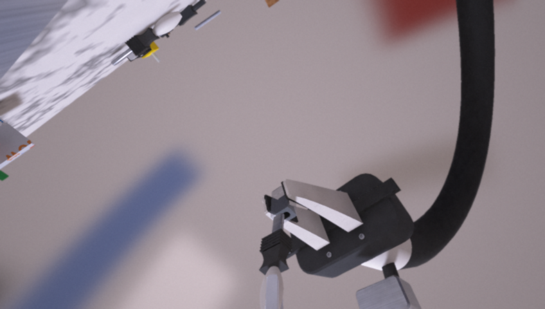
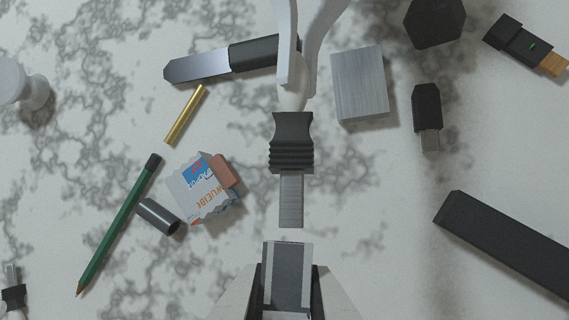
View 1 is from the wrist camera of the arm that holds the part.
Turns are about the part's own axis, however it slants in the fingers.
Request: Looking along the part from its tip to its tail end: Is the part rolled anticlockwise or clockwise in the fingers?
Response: clockwise

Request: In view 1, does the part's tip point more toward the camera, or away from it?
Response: away

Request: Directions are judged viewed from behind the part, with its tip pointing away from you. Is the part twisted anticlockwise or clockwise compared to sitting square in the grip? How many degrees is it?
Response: 30.9 degrees anticlockwise
